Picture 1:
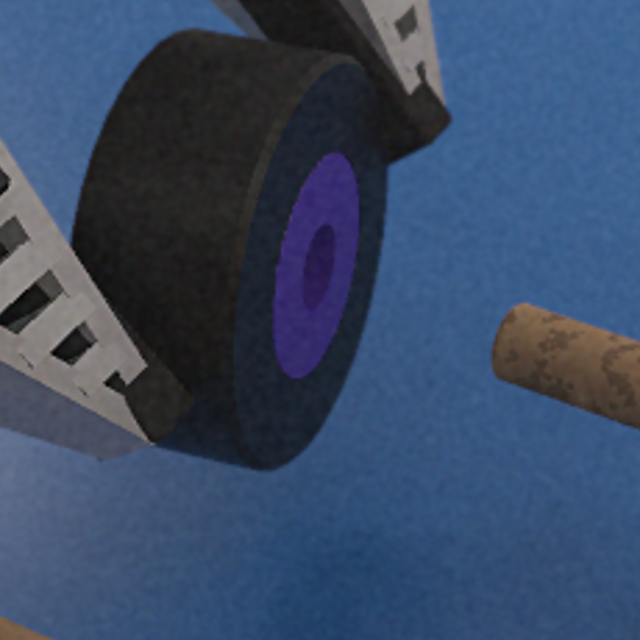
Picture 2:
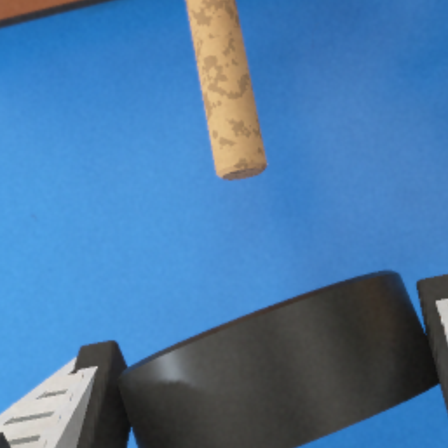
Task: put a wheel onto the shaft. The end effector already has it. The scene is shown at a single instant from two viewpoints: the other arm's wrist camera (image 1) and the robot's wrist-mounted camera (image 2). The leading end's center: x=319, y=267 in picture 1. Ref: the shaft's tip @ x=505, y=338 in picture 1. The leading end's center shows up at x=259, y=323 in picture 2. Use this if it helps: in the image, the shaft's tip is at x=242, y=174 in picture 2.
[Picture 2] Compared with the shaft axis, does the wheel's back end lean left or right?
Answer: Right
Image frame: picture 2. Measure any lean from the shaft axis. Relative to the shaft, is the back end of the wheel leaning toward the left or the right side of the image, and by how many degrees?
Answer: Toward the right side, 10 degrees
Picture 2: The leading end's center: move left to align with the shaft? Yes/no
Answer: No
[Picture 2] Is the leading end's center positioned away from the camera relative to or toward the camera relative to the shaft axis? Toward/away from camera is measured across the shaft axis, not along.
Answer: Away
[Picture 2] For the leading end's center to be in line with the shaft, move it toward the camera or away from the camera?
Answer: Toward
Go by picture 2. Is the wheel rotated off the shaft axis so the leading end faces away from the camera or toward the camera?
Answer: Away
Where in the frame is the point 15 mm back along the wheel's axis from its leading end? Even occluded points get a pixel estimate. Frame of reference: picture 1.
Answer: x=188, y=240
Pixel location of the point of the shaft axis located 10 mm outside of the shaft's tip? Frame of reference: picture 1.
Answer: x=418, y=308
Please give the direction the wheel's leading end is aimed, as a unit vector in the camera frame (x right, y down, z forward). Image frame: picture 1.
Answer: [0.96, 0.21, -0.18]
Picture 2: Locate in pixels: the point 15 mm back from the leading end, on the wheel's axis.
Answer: x=295, y=421
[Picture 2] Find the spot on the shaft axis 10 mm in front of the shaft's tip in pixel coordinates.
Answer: x=254, y=236
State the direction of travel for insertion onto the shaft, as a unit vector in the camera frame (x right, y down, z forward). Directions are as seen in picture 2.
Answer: [-0.18, -0.95, 0.25]
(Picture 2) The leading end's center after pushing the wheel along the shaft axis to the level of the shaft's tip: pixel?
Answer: x=232, y=177
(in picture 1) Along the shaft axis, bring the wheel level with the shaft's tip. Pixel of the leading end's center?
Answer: x=513, y=335
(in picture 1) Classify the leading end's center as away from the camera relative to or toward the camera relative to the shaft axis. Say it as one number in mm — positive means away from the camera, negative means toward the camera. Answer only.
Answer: 2
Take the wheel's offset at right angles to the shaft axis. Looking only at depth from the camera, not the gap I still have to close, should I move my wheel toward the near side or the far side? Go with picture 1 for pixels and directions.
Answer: Toward the near side.
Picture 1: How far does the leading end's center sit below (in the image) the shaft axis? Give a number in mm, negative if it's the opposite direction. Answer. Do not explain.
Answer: -1
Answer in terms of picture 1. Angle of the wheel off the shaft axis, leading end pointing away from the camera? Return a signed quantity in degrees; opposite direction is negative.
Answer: 7
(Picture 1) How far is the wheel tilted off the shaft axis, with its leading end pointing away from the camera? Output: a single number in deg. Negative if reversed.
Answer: 7
